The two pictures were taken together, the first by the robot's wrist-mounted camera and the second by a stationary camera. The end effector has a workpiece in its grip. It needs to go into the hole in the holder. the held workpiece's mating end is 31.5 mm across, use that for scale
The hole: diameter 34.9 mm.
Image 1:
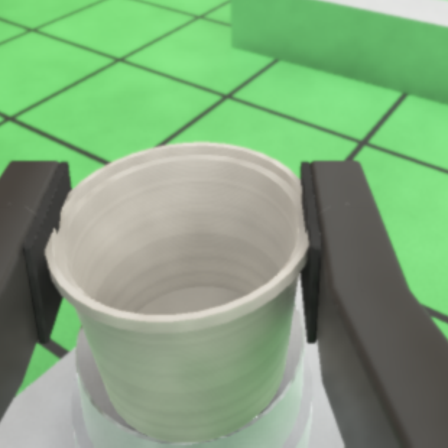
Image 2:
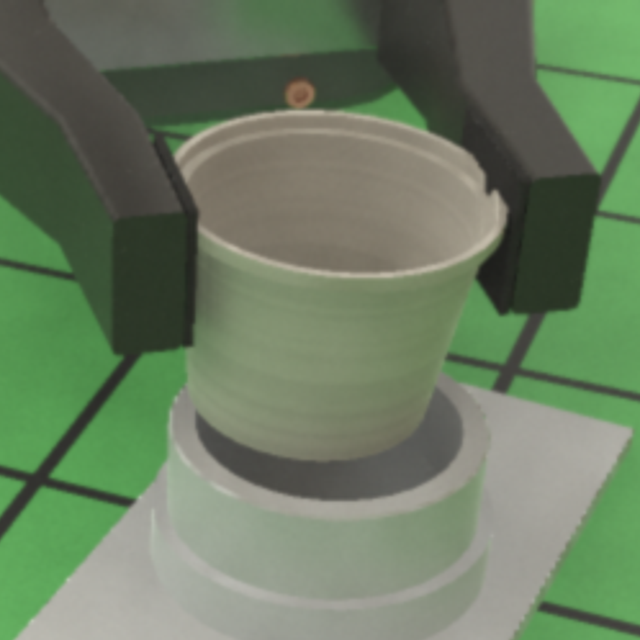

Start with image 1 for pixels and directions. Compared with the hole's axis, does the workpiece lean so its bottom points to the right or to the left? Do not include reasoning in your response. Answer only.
Right
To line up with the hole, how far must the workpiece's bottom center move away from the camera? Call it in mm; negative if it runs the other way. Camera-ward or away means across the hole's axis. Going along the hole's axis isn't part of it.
6.3
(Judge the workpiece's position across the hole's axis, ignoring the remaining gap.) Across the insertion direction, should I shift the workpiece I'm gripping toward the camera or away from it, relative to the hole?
I should shift it away from the camera.
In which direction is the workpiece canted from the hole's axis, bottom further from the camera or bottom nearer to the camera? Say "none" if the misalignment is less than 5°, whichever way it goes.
none
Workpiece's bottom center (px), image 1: [196, 354]
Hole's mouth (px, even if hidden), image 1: [191, 330]
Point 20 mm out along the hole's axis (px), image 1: [187, 245]
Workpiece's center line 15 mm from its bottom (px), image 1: [189, 288]
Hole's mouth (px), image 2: [328, 422]
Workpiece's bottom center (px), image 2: [306, 390]
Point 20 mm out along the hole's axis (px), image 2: [340, 288]
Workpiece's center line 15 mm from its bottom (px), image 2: [320, 293]
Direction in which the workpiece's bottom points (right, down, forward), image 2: [-0.03, 0.76, 0.64]
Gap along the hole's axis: 1.2 mm
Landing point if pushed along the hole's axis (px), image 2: [305, 398]
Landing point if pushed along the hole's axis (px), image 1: [196, 359]
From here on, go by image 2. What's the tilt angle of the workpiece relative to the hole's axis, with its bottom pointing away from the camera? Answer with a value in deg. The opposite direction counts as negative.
0.7
